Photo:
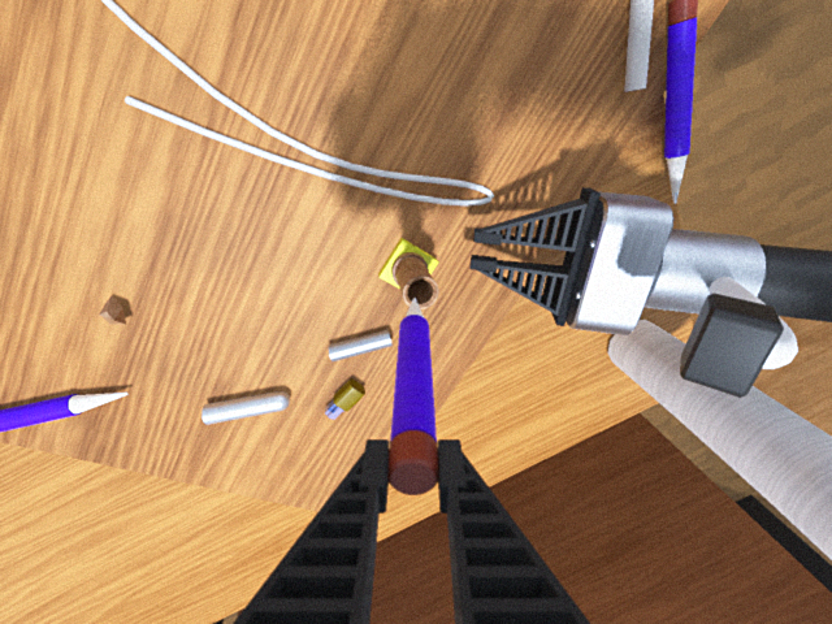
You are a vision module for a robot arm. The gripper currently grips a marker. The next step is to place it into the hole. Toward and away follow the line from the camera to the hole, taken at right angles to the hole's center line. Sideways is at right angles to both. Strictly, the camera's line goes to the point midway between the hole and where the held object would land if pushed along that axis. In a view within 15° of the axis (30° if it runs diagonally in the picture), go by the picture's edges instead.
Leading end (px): (414, 299)
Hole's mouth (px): (420, 293)
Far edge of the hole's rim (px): (425, 303)
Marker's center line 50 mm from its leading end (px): (414, 338)
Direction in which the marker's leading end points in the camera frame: [0.00, -0.44, 0.90]
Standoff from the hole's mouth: 9.4 mm
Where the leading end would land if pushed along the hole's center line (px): (412, 293)
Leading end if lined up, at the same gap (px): (423, 298)
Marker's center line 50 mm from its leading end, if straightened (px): (431, 336)

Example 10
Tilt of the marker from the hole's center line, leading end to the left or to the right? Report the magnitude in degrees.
Right, 10 degrees

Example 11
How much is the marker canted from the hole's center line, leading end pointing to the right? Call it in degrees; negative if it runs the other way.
10

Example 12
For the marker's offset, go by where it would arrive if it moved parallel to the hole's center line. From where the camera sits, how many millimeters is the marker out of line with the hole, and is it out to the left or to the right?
5.4 mm, to the left

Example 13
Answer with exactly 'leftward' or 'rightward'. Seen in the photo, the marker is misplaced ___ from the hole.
leftward

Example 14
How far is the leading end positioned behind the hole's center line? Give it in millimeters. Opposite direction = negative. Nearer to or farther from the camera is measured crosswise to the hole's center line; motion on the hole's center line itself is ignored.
-2.4
